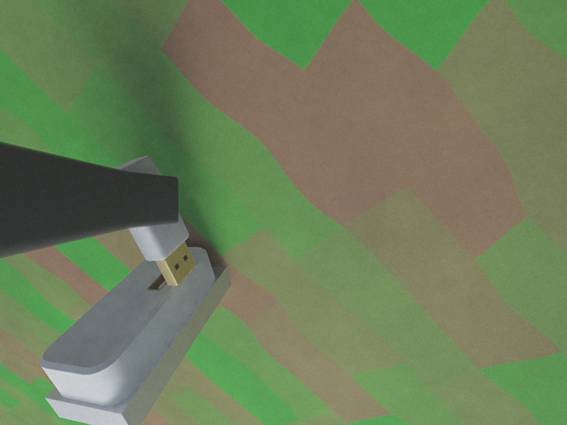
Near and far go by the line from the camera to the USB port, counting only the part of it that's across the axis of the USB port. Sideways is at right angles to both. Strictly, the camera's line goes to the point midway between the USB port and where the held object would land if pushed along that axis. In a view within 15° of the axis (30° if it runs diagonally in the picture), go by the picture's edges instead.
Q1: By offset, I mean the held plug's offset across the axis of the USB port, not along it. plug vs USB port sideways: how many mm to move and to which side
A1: 6.6 mm, left

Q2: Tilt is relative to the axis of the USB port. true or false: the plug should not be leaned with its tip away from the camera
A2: false

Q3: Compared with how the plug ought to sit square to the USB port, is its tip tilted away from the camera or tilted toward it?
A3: Toward it

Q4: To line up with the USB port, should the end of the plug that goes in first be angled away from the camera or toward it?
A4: away

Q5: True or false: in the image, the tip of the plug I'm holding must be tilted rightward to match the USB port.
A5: False

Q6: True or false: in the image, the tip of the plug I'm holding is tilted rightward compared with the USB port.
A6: True

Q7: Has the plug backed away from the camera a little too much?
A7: No

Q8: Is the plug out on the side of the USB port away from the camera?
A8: No

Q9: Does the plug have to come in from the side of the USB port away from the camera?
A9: No
